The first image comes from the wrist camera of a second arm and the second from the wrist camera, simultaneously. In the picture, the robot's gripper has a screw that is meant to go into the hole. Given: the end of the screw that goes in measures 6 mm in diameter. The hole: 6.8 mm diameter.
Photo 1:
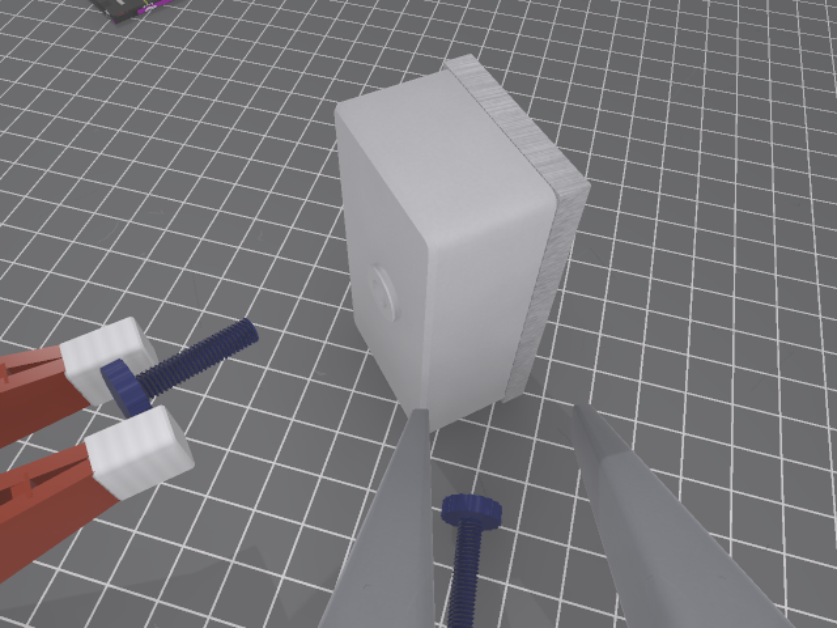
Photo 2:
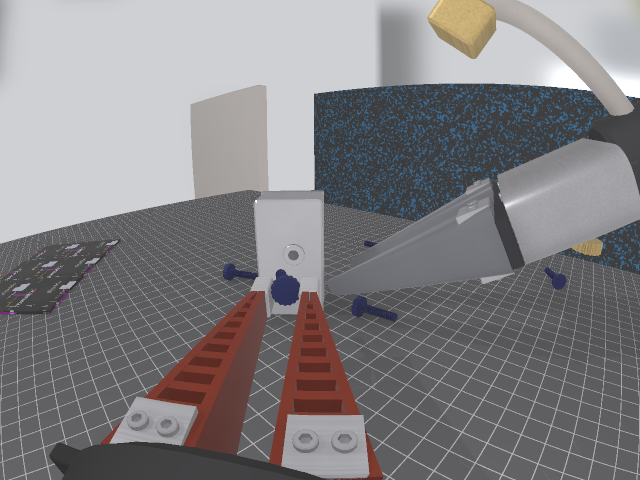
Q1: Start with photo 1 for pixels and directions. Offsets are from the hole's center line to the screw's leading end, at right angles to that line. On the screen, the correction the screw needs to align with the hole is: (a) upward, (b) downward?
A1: (b) downward
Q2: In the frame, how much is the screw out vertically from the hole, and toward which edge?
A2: 3.2 mm, toward the top edge
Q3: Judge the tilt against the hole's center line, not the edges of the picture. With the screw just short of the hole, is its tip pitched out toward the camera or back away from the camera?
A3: Back away from the camera
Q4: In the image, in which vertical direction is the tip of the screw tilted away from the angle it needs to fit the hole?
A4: Up
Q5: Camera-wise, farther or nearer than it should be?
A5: Farther
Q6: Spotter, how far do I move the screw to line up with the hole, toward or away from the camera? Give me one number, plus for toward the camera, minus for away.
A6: +2.6 mm
